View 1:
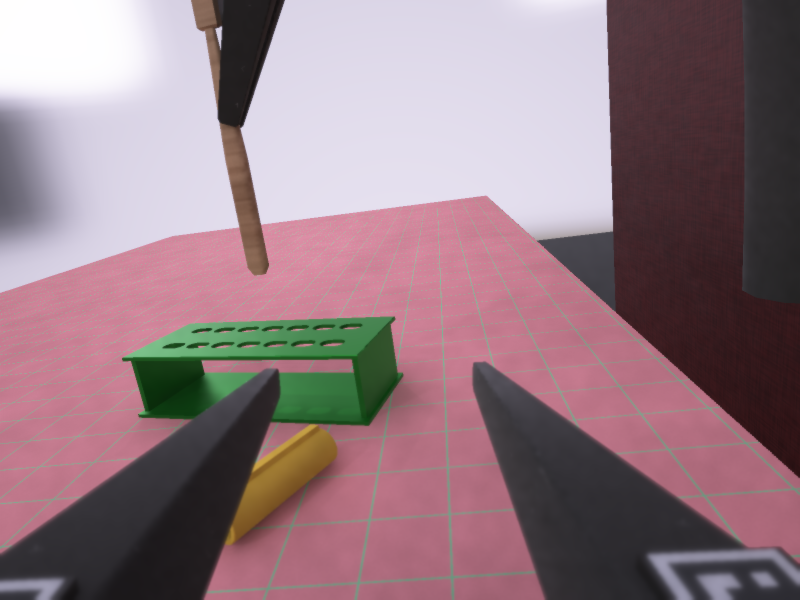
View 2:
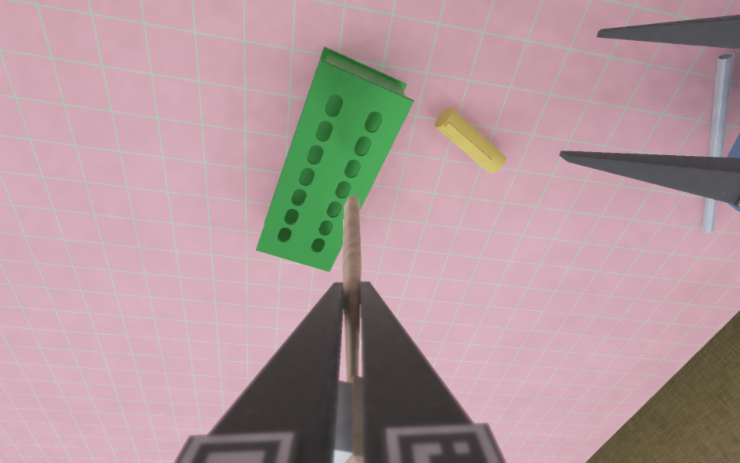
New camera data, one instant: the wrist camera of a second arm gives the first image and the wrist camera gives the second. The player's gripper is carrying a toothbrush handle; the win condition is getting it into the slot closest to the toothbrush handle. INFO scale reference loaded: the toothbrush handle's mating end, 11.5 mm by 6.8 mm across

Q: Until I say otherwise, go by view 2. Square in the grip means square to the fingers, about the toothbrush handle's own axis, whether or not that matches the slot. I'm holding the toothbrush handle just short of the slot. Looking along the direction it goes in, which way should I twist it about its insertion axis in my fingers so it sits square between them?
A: Counterclockwise

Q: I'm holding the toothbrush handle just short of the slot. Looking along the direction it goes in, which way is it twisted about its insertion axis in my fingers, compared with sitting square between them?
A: Clockwise

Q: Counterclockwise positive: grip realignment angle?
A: +24°
